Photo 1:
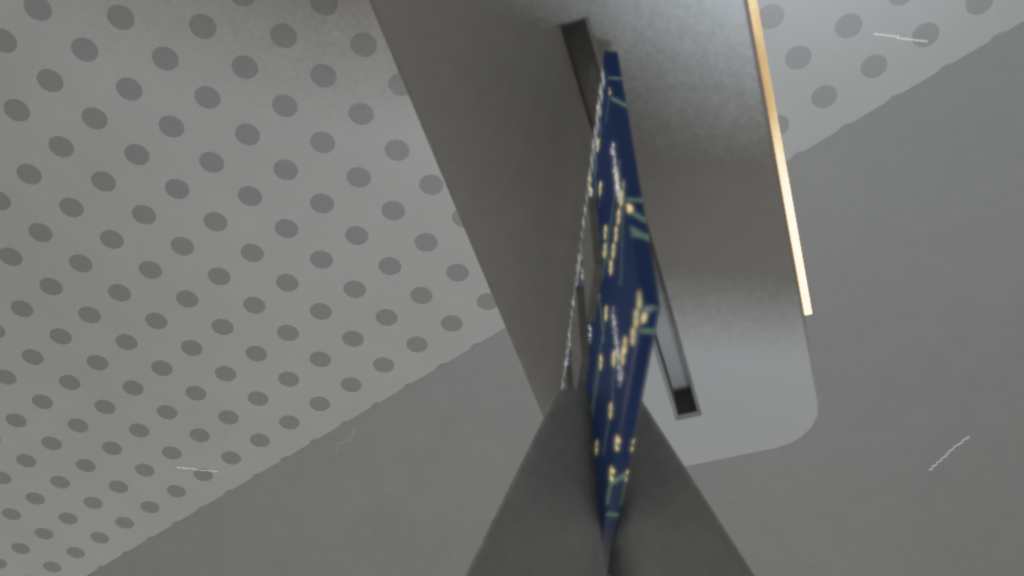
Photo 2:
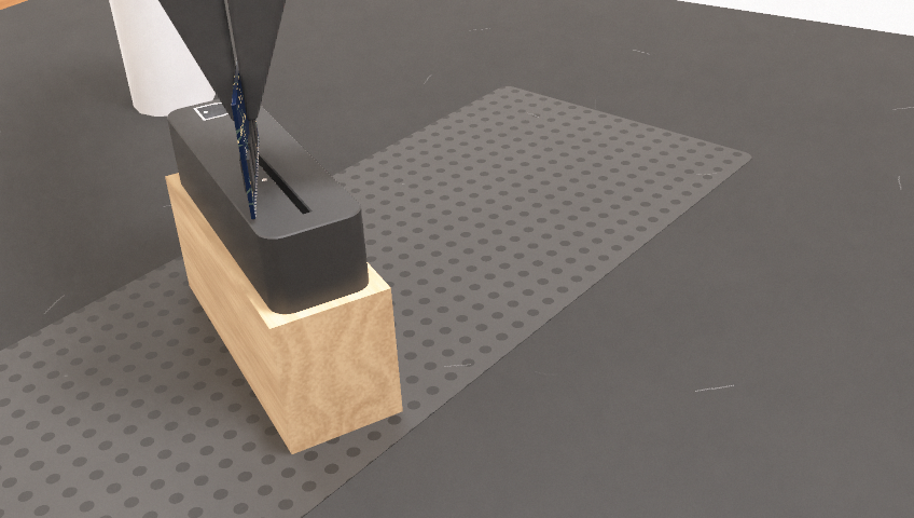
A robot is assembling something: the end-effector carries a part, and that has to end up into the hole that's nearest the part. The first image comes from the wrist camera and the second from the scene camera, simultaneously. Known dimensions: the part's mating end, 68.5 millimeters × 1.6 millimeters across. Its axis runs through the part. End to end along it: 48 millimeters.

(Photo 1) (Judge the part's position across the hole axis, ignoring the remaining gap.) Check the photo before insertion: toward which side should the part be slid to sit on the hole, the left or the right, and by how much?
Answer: The right, 8 mm
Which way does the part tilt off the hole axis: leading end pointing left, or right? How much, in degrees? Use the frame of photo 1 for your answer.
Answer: 0°
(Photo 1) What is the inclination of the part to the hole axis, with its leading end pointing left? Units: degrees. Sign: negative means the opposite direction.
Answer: 0
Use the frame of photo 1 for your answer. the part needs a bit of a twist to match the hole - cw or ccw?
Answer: ccw
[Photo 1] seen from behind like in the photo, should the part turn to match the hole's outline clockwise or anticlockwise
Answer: anticlockwise
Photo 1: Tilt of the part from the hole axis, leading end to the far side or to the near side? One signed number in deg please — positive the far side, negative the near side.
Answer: 0
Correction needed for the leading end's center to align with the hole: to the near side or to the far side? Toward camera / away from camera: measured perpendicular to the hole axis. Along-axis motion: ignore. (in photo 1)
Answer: near side
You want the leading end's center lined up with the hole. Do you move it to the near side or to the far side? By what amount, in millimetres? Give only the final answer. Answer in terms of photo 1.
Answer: 2 mm to the near side
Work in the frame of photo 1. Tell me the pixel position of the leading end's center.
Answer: (581, 274)
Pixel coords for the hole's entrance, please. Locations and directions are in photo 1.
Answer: (638, 248)
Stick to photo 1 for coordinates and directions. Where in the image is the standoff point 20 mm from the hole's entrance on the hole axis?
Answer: (653, 343)
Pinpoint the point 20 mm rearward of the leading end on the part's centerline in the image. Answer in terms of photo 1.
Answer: (589, 373)
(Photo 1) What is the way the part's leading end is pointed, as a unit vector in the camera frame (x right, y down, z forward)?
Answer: [0.00, -0.63, 0.78]
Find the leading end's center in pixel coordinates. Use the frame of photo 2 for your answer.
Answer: (255, 178)
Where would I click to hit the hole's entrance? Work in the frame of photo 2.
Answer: (275, 177)
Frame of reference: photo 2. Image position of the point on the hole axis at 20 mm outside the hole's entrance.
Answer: (268, 133)
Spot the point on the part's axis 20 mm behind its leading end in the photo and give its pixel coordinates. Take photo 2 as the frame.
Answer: (248, 134)
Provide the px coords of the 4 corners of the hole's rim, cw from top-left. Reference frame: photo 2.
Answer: (244, 147), (251, 145), (310, 211), (303, 213)
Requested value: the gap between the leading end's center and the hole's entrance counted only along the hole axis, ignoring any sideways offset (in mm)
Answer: 2
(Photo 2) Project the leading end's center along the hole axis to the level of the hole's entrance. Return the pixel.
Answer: (256, 183)
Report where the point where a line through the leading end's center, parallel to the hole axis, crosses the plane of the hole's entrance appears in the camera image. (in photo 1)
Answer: (580, 264)
